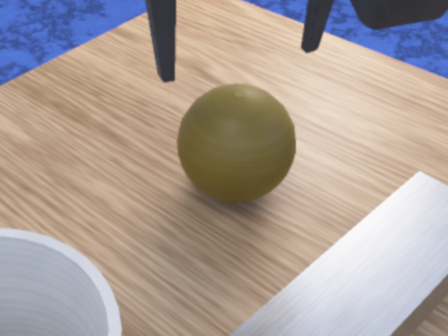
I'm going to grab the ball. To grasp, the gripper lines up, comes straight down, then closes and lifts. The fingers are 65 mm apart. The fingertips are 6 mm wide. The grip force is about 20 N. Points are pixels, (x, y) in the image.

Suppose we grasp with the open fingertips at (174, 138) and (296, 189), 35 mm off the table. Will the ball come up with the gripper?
No.
